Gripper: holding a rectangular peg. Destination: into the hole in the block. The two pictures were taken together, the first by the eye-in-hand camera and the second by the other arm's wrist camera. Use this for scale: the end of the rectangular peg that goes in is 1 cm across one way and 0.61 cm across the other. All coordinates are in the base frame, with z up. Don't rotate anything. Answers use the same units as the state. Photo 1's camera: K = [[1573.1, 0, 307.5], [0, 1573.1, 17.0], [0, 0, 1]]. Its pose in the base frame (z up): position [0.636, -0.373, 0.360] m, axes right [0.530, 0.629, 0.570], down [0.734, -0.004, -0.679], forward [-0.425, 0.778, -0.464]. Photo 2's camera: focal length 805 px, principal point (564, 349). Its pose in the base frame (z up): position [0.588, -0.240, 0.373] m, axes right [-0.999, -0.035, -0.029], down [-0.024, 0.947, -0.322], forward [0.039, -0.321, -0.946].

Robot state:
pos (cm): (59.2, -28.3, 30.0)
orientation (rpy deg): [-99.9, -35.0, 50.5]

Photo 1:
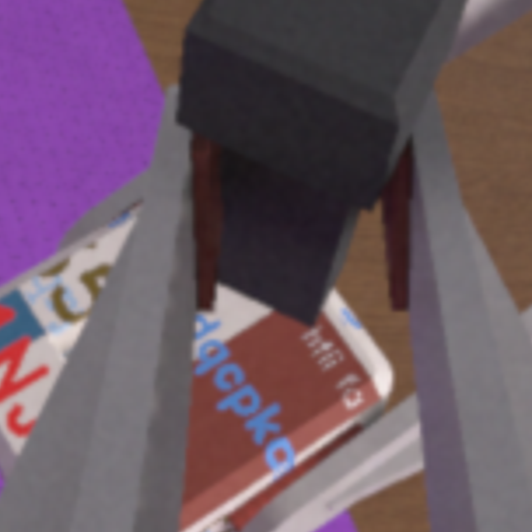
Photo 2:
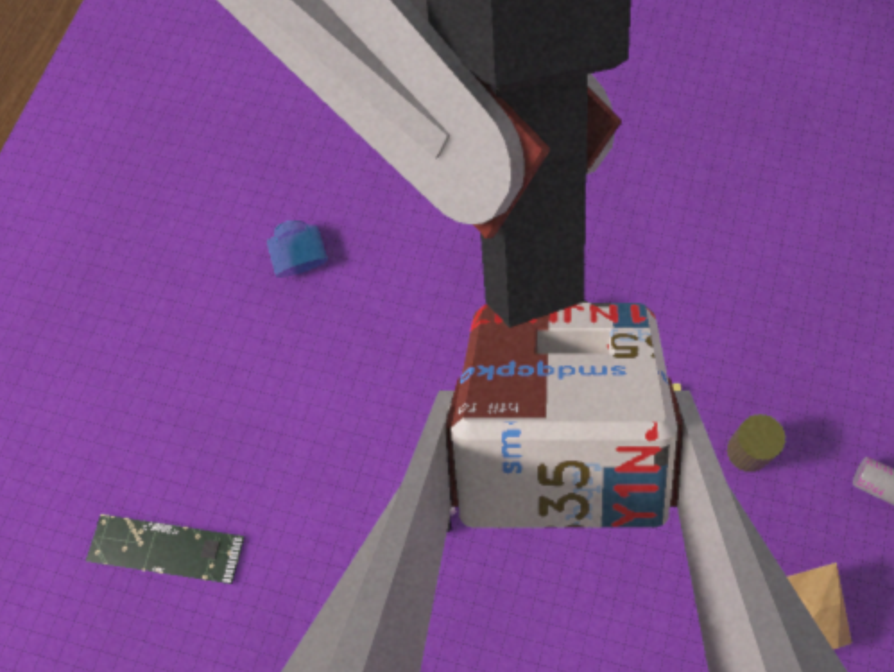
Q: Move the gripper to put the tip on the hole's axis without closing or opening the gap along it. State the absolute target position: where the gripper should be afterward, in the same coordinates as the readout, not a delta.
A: (58.8, -29.3, 29.2)
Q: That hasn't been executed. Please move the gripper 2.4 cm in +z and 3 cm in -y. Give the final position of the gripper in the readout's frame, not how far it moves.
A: (59.2, -31.3, 32.4)
